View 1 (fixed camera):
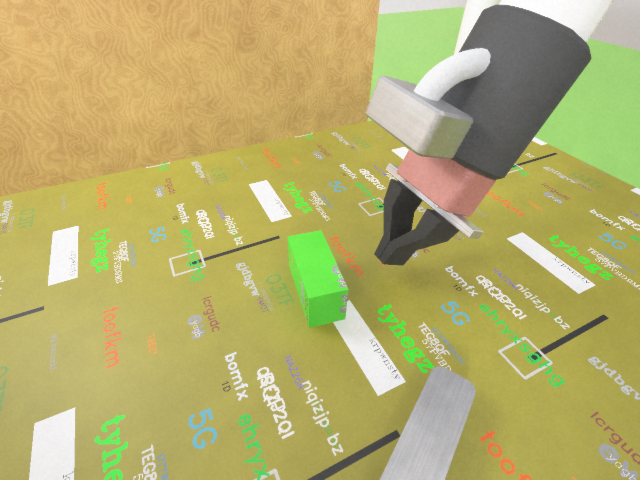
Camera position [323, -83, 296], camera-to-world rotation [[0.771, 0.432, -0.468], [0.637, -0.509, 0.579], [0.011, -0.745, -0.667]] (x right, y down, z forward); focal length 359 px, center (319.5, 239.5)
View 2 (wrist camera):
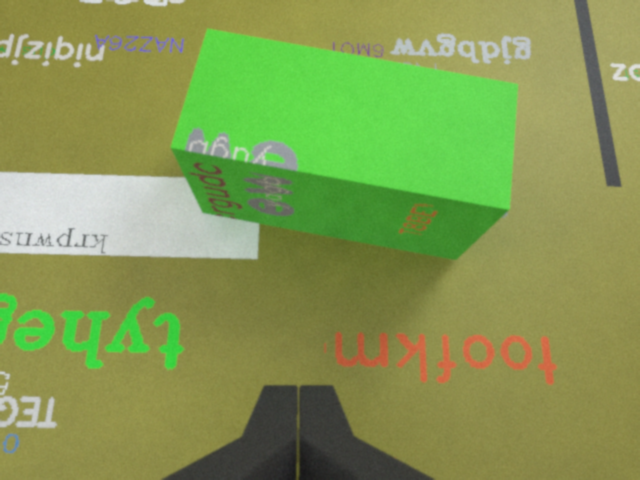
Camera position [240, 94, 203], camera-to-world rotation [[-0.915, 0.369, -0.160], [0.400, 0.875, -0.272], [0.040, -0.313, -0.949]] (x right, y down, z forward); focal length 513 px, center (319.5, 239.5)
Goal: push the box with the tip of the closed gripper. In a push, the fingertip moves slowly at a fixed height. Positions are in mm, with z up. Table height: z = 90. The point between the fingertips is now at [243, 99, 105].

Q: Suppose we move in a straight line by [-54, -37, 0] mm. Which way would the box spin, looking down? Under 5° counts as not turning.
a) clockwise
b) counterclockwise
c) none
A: b

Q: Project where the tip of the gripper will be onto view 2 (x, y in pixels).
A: [463, 166]

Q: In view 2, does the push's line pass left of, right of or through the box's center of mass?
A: Right of it

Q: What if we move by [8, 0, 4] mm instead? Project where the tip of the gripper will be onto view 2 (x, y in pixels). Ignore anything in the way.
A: [252, 469]
